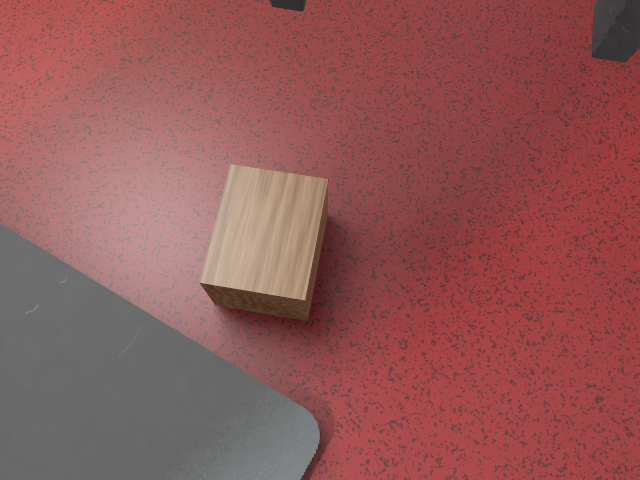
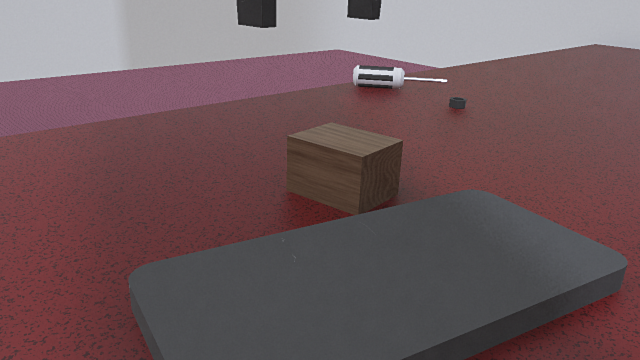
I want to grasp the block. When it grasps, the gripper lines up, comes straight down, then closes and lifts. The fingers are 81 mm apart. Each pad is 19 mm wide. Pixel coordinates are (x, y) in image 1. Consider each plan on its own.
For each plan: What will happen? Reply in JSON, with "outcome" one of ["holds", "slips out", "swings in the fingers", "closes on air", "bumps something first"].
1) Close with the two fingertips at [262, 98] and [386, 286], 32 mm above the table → {"outcome": "closes on air"}
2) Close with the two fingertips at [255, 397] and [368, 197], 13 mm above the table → {"outcome": "slips out"}
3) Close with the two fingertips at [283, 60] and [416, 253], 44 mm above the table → {"outcome": "closes on air"}
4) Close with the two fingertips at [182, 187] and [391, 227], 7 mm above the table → {"outcome": "holds"}
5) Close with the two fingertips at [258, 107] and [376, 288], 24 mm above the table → {"outcome": "slips out"}
